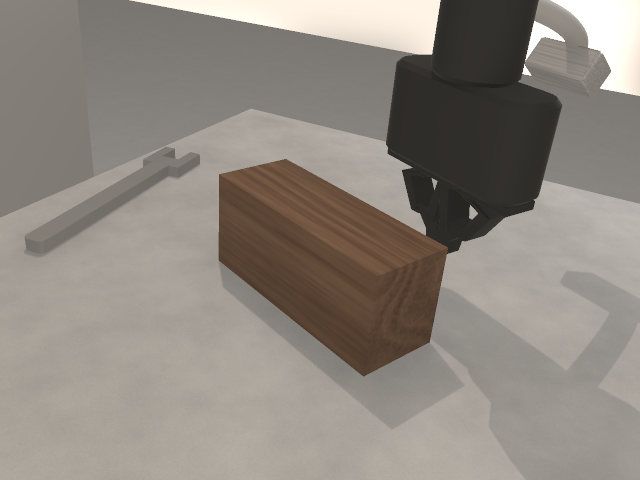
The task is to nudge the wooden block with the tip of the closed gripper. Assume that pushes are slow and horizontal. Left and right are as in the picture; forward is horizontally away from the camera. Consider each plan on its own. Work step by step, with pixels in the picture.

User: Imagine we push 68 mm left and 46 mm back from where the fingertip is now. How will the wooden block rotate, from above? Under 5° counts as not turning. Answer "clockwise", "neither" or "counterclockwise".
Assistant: Center of mass: (320, 254)
Path: (441, 247) to (338, 277)
Looking along the push, its line passes 28 mm left of the center of mass.
Pushing on the left turns it clockwise.
Answer: clockwise

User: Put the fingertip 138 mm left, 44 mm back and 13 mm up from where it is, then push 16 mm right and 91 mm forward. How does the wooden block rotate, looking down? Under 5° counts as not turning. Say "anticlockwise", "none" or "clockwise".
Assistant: Center of mass: (320, 254)
Path: (218, 248) to (259, 185)
Looking along the push, its line passes 54 mm left of the center of mass.
Pushing on the left turns it clockwise.
Answer: clockwise

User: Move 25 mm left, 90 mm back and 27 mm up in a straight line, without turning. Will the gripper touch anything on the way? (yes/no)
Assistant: Path of the gripper's tip: (441, 247) to (429, 284)
Height above the table: 33 mm to 60 mm
After 43 mm, a finger hits the wooden block at (447, 248).
Answer: yes
